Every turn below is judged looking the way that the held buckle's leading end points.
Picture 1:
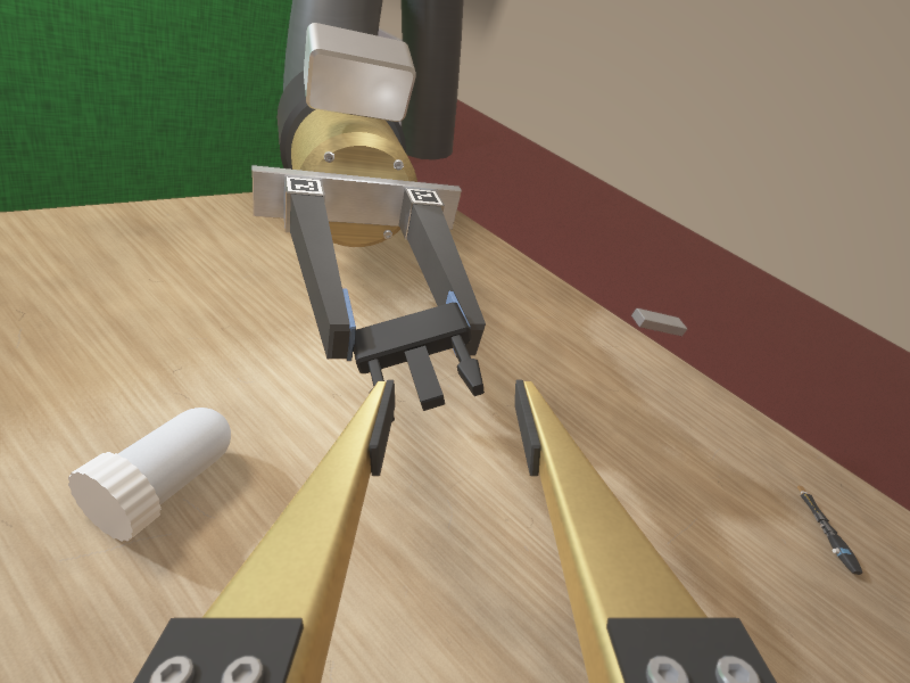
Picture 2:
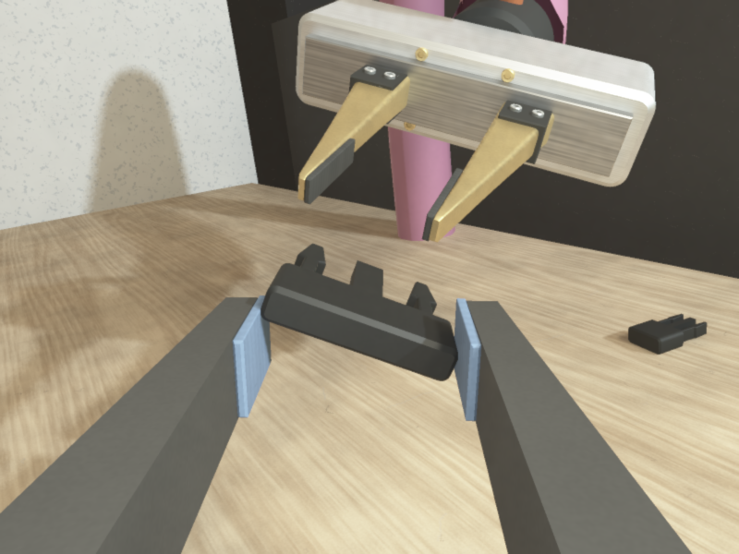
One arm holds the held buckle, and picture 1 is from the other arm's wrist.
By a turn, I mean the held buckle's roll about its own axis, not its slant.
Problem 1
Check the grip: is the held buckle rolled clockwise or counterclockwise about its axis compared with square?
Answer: clockwise
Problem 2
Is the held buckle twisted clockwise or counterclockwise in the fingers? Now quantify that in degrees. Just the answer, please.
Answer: clockwise, 20°
